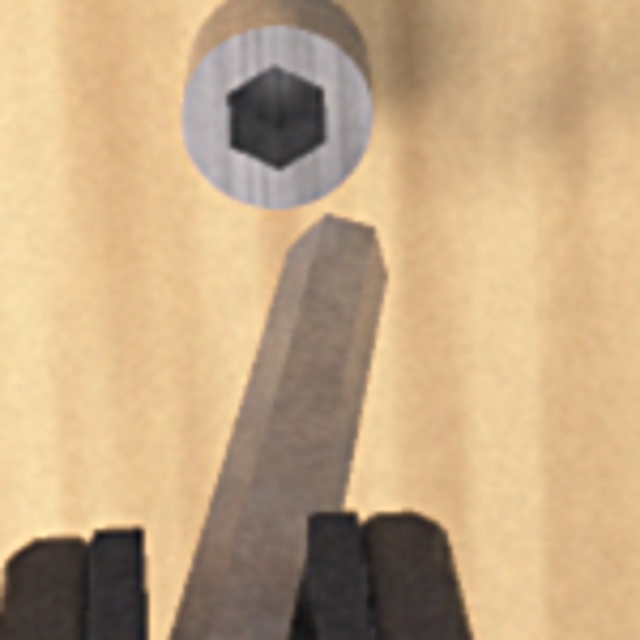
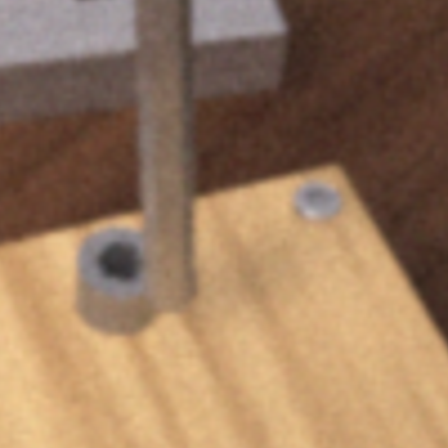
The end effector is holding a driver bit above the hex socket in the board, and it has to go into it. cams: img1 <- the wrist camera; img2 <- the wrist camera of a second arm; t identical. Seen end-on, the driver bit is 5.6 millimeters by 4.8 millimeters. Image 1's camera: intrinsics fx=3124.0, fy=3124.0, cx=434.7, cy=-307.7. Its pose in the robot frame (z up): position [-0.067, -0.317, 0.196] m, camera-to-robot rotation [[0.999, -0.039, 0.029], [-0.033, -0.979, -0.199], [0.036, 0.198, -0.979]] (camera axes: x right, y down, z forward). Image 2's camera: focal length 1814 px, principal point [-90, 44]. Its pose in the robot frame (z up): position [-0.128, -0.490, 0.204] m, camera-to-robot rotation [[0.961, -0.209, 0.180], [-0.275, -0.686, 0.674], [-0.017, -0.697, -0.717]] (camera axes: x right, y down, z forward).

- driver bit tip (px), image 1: [338, 260]
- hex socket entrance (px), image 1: [276, 118]
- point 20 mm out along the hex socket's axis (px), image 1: [271, 257]
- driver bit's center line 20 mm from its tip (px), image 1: [308, 383]
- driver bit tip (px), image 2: [171, 298]
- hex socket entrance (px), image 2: [121, 261]
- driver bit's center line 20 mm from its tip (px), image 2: [167, 176]
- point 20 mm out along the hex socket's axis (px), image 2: [133, 147]
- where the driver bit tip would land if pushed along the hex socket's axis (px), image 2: [170, 306]
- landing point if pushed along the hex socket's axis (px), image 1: [338, 249]
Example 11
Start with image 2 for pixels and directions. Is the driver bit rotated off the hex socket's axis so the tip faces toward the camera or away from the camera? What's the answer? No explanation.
toward
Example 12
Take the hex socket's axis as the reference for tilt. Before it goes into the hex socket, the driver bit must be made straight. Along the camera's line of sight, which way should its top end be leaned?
Toward the camera
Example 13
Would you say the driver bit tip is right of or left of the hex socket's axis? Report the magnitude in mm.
6.1 mm right
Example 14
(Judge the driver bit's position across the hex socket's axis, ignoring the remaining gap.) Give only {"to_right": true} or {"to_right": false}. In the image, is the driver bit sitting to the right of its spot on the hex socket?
{"to_right": true}
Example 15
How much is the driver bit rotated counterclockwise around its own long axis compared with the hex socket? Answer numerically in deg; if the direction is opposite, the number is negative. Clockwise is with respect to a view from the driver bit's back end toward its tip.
12
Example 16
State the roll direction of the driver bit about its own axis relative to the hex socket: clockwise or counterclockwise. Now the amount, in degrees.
12 degrees counterclockwise
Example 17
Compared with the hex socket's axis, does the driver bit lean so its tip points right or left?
right
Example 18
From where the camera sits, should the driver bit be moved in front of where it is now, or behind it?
behind
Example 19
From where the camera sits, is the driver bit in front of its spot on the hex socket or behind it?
in front
